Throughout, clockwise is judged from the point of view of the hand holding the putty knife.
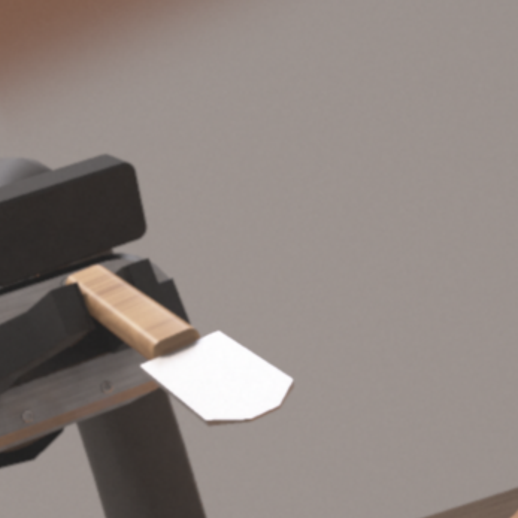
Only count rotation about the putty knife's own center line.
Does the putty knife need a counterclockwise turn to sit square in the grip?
Yes
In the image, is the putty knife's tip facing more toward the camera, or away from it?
Toward
